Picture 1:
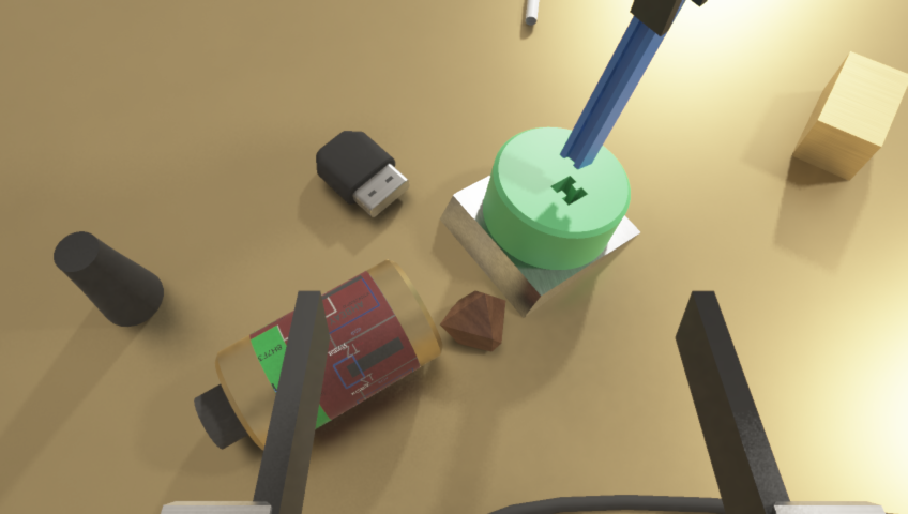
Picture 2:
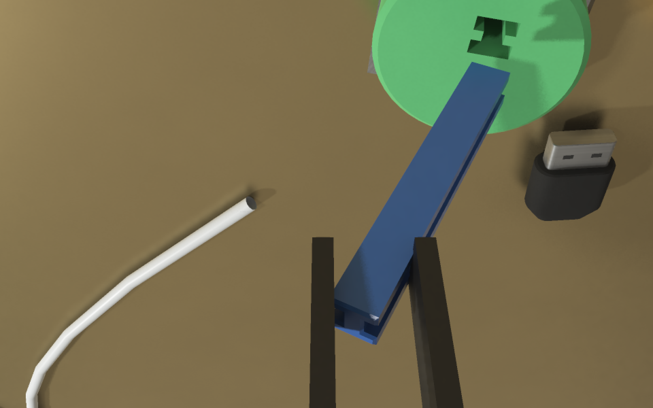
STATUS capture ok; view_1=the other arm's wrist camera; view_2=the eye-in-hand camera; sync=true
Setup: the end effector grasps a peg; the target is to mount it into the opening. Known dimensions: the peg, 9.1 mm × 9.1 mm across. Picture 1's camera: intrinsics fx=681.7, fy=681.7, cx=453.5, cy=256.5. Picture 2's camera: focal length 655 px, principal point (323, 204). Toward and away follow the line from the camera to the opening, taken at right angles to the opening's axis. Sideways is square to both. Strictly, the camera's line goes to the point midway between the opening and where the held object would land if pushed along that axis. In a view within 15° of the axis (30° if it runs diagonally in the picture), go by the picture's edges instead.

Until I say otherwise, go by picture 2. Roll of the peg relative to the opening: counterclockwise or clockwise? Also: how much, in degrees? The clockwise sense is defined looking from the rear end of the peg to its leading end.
Counterclockwise, 5 deg

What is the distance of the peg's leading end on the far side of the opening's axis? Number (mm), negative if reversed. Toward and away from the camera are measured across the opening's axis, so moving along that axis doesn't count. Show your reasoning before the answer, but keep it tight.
Picture 2: leading end at (488, 81), opening at (493, 38)
Picture 1: leading end at (575, 160), opening at (569, 190)
Let g be the gap along the axis, d the offset away from picture 2's camera, and s the offset to the right in picture 2
s ≈ -0.9 mm
In picture 2 it looks 9.7 mm out along the axis: 0.53 g + 0.85 d = 9.7
In picture 1 it looks -2.6 mm across the axis (right is positive): -0.97 d - 0.25 s = -2.6
Solving: g = 13.6 mm, d = 2.9 mm
Final answer: 2.9

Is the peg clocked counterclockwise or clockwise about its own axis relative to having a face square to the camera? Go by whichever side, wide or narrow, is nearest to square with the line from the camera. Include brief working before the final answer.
Across its leading end, its midline runs from (471, 76) to (504, 86)
Square to the camera, that would run from (473, 73) to (503, 89)
So it's rolled about 14° counterclockwise
Final answer: Counterclockwise

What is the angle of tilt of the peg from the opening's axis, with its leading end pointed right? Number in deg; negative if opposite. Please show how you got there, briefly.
Leading end at (488, 81)
50 mm back along its center line: (403, 232)
If it were straight, that would be at (484, 244)
The difference has a component of 82.3 px left
At about 5.47 px/mm, that's 82.3 / 5.47 = 15.0 mm
Its rear end leans asin(15.0 / 50) = 17° that way, so its leading end points right
Final answer: 17

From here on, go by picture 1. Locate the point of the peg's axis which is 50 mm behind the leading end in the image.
(645, 33)

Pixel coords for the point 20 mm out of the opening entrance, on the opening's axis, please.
(585, 154)

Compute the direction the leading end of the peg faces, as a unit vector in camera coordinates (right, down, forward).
[-0.32, 0.69, 0.65]

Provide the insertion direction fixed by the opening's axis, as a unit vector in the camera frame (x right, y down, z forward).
[-0.14, 0.53, 0.83]

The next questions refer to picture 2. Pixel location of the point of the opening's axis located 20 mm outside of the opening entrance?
(492, 87)

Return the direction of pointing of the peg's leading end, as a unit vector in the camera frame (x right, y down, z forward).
[0.46, -0.68, 0.57]

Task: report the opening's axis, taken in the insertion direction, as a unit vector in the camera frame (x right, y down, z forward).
[0.18, -0.72, 0.67]

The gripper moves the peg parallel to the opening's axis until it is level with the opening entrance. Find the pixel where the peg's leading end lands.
(488, 48)

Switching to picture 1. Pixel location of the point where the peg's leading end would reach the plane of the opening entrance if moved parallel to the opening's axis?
(564, 184)

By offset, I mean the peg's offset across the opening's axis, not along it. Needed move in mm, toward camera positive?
1.7 mm

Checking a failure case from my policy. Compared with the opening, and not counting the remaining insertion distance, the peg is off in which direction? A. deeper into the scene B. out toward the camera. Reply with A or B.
A

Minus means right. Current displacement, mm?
2.6 mm

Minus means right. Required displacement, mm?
-2.6 mm
